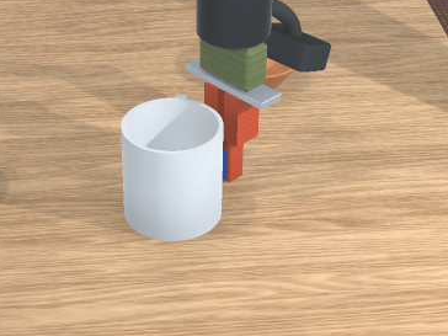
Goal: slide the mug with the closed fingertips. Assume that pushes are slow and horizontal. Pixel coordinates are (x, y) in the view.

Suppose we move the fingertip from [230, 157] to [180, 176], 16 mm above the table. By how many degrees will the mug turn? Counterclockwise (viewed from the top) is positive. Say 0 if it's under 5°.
8
